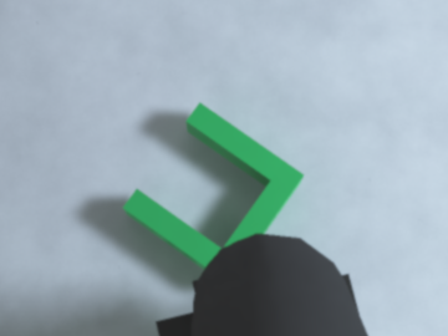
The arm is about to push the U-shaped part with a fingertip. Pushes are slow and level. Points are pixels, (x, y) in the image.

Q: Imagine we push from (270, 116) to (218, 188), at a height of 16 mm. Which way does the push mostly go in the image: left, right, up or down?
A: down

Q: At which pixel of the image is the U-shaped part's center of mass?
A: (224, 202)

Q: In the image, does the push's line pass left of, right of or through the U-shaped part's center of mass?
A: Left of it

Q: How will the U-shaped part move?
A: It slides, and turns counterclockwise by about 15° (seen from above).
